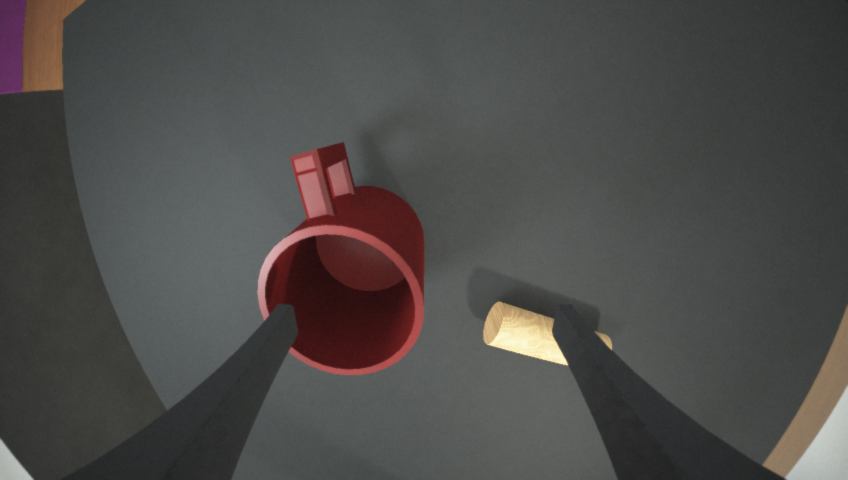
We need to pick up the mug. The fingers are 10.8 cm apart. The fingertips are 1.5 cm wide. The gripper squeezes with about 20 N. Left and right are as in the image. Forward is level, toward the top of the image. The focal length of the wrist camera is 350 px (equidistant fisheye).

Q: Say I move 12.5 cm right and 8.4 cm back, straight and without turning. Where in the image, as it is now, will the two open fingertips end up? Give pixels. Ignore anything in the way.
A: [552, 441] and [695, 409]

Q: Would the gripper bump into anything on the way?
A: No.

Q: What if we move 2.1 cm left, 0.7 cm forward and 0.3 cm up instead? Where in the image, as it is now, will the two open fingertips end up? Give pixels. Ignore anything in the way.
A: [245, 305] and [509, 310]

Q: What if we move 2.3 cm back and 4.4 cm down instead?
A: [327, 313] and [522, 313]

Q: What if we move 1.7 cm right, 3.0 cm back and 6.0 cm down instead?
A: [363, 309] and [541, 307]

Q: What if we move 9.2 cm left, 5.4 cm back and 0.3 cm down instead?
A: [175, 380] and [347, 406]

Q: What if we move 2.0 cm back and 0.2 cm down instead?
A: [304, 354] and [545, 355]

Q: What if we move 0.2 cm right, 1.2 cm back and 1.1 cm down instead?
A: [310, 328] and [545, 328]

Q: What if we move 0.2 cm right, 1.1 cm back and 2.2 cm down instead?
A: [317, 313] and [539, 313]

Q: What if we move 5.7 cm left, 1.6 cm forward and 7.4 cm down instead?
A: [248, 229] and [419, 228]
